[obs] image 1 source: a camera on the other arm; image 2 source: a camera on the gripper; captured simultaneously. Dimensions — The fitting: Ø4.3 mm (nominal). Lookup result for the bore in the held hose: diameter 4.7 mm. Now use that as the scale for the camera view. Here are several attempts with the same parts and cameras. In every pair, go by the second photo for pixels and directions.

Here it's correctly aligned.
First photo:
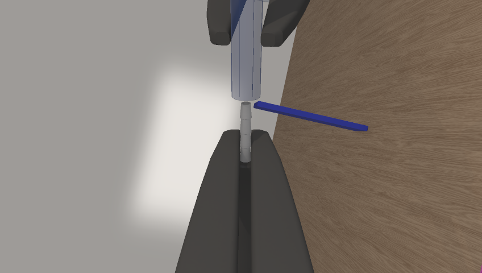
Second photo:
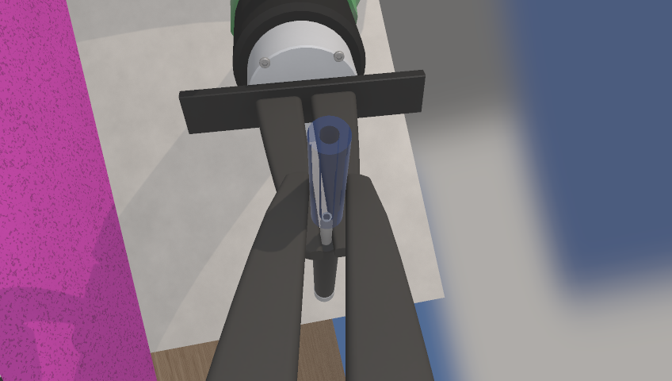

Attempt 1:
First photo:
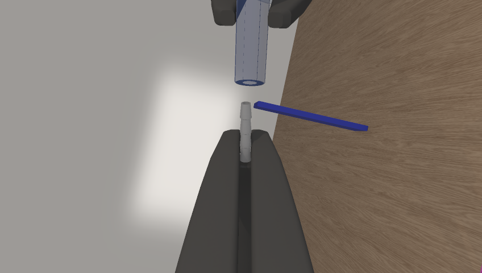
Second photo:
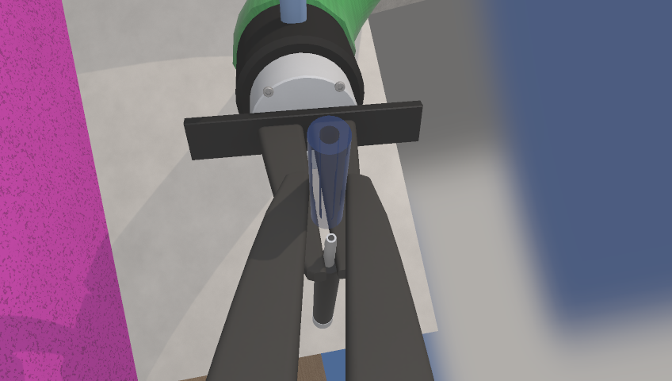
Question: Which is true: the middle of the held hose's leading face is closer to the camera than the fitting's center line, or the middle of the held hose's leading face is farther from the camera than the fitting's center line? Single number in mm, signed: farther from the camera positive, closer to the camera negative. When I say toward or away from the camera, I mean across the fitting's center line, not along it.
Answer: +4.2

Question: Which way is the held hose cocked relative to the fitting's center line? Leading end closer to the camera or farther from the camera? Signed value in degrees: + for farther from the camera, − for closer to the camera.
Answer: +4.2
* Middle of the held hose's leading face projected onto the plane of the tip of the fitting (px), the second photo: [325, 225]
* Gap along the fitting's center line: 8.9 mm

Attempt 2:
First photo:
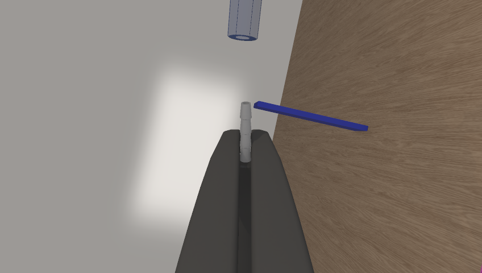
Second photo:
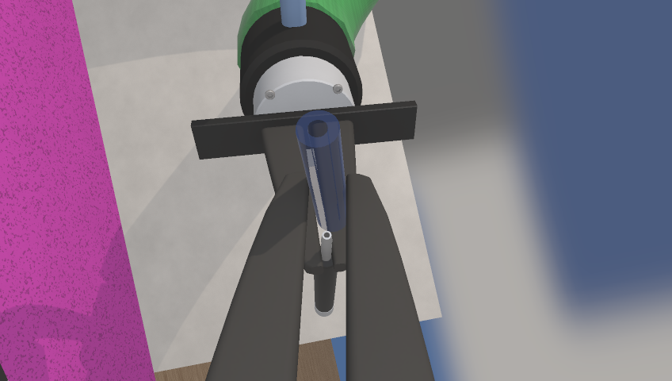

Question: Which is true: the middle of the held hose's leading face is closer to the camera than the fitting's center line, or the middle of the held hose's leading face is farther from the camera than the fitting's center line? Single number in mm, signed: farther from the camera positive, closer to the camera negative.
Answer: -2.5

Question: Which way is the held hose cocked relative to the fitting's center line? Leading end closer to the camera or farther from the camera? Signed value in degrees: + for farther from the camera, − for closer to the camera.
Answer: -0.4
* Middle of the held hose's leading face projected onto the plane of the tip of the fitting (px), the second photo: [331, 242]
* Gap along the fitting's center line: 22.2 mm

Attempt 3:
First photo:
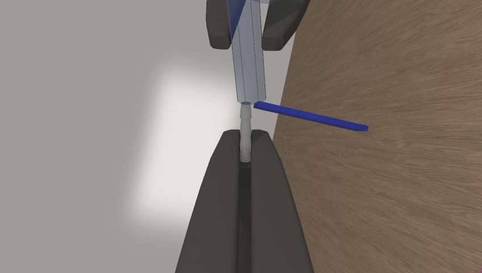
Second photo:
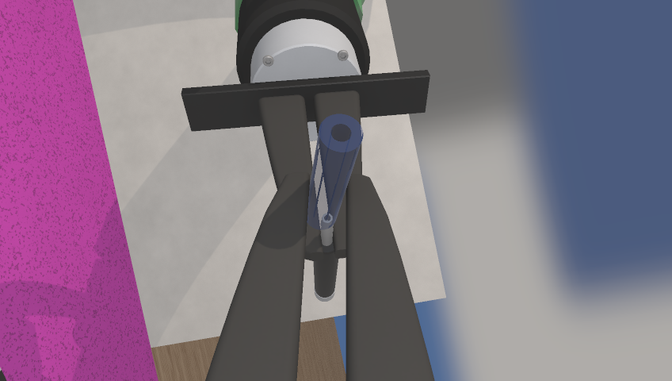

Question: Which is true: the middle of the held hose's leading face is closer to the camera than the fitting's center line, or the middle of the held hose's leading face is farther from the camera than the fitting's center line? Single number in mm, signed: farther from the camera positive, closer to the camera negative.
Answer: +0.4

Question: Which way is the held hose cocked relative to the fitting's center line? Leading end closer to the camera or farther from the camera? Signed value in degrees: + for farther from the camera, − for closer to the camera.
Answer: -1.6
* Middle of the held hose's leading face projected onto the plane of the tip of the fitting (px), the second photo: [320, 216]
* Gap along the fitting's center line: 1.5 mm

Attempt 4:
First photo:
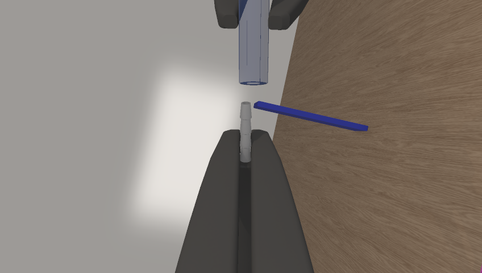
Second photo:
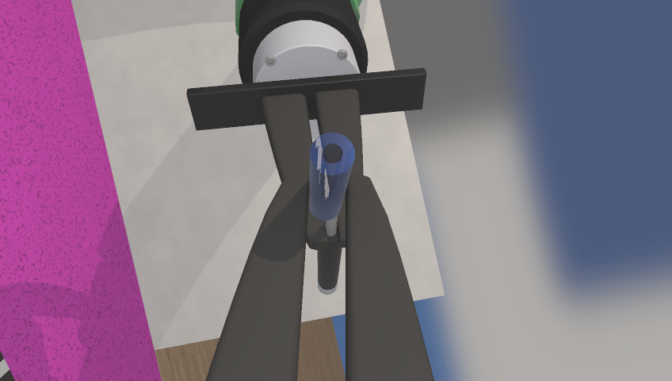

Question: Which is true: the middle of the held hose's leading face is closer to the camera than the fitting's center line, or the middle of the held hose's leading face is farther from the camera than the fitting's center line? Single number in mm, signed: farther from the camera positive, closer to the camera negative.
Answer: -2.0

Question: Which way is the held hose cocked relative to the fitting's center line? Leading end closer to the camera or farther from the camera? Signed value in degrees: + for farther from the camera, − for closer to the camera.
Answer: +8.7
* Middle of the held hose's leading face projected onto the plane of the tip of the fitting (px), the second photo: [324, 213]
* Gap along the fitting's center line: 6.8 mm
